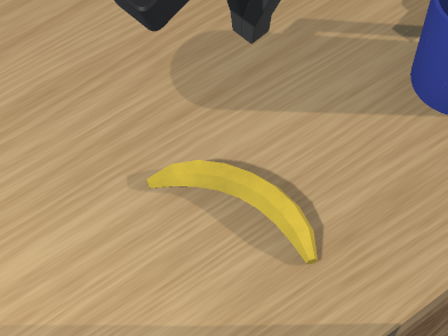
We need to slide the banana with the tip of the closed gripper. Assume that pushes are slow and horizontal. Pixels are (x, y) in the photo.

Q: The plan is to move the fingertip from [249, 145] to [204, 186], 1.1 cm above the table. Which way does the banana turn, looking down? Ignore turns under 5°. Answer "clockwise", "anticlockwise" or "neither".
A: anticlockwise
